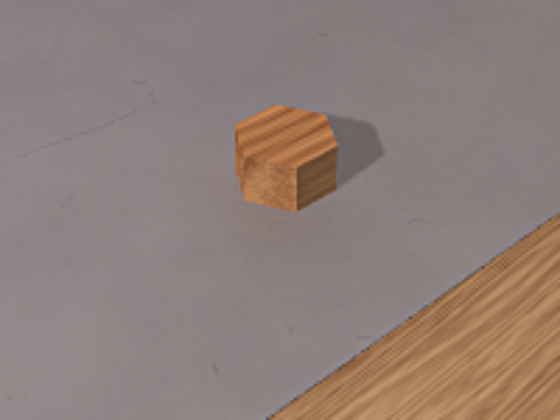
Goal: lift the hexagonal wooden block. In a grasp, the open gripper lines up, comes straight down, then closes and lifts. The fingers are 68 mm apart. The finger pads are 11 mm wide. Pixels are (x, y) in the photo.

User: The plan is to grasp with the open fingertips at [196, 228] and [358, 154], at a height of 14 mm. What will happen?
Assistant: A finger catches its edge, and pushes it aside.
